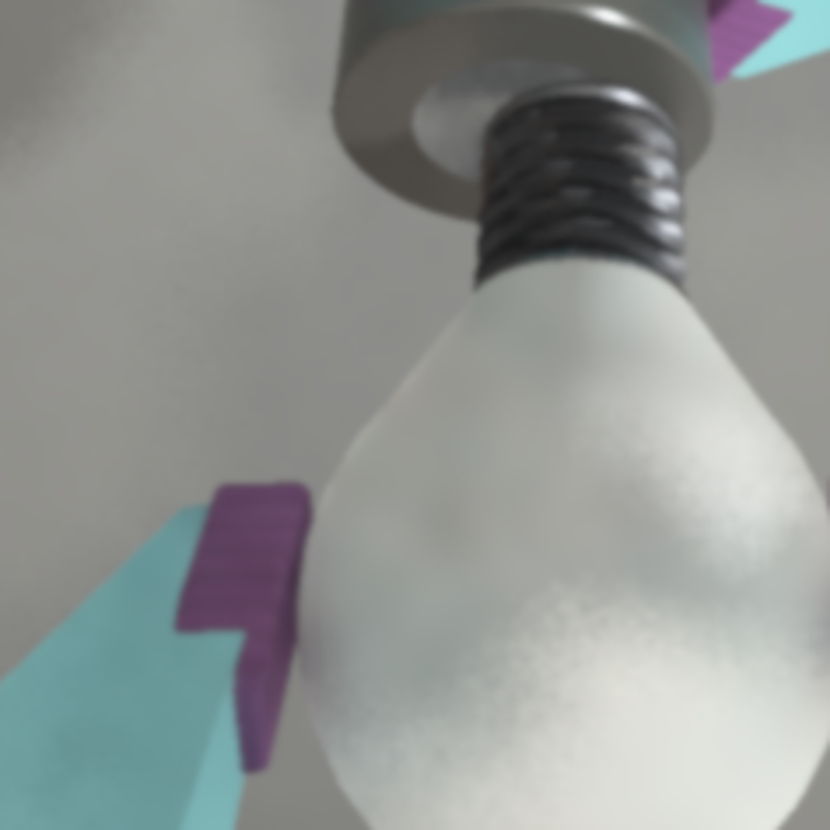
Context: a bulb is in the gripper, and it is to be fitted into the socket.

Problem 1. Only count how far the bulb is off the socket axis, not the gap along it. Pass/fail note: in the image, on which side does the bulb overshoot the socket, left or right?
Right
